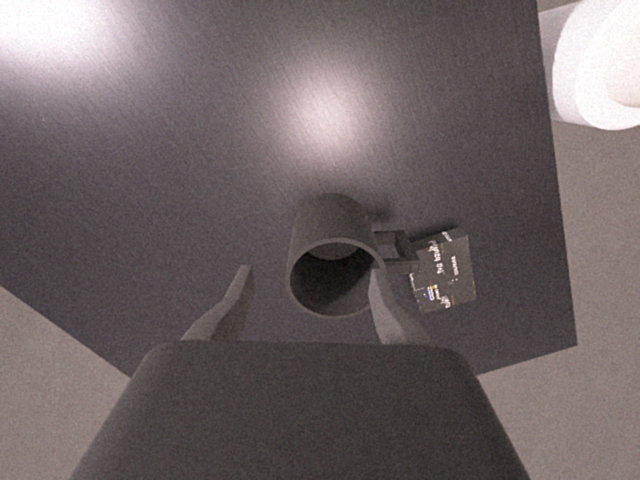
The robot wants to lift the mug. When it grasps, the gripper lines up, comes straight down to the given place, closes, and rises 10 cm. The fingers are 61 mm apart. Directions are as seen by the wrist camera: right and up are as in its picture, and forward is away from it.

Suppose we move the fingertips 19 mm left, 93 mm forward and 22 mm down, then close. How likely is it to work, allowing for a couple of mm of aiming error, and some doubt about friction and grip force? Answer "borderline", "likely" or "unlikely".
unlikely

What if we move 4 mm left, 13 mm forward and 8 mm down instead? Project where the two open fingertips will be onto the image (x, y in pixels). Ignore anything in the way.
(251, 289) and (358, 292)

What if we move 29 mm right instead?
(309, 279) and (425, 282)

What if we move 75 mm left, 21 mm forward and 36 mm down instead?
(136, 333) and (239, 336)

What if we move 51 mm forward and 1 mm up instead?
(270, 268) and (357, 270)

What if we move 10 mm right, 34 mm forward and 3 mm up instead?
(281, 267) and (375, 269)

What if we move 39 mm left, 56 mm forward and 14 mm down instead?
(218, 288) and (303, 290)

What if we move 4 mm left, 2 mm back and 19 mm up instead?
(244, 242) and (362, 245)

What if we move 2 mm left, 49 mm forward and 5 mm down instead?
(267, 276) and (354, 279)
